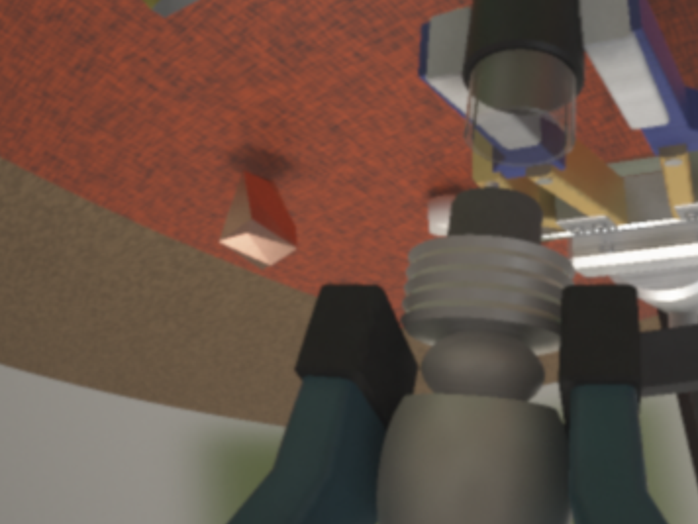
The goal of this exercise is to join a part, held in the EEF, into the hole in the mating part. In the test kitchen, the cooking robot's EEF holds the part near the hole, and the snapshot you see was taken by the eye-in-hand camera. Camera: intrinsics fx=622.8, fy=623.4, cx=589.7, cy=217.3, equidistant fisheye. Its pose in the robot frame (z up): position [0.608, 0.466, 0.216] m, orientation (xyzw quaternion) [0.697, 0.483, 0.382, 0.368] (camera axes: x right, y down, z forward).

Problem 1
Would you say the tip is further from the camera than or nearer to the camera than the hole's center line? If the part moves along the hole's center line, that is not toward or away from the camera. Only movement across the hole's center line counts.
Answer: further

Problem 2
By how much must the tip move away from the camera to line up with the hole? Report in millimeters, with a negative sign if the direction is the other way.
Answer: -6

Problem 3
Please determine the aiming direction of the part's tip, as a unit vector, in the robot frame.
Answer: [0.02, 0.20, -0.98]

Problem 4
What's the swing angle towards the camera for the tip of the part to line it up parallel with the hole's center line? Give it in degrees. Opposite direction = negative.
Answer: -0.3

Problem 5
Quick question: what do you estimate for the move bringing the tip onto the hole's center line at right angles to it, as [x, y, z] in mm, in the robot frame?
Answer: [-4.4, 4.8, 0.8]
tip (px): (497, 207)
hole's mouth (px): (519, 140)
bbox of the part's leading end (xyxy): [453, 186, 540, 225]
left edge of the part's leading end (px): (453, 203)
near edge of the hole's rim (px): (521, 113)
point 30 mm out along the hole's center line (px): (510, 327)
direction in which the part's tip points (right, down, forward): [0.03, -0.91, 0.42]
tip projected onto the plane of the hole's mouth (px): (500, 158)
